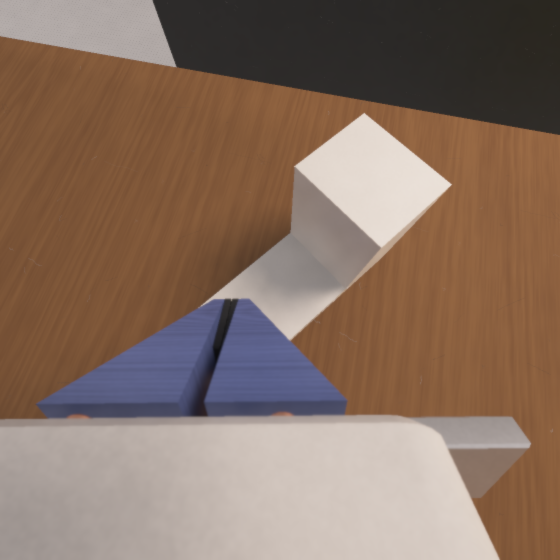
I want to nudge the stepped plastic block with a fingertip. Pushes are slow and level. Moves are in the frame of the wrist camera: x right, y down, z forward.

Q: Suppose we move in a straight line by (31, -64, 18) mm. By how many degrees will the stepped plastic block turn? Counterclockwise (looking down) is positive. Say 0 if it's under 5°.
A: -18

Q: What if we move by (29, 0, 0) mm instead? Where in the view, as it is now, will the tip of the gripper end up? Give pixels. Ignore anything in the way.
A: (314, 311)

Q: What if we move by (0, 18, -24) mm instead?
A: (219, 386)
